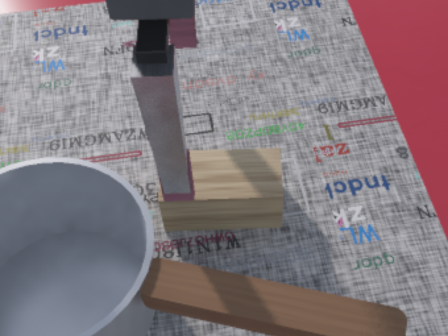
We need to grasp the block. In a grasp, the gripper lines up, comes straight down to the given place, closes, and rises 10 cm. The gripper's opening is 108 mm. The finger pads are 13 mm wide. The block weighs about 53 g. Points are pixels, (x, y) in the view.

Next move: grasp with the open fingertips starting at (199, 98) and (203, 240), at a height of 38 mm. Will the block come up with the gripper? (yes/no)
no
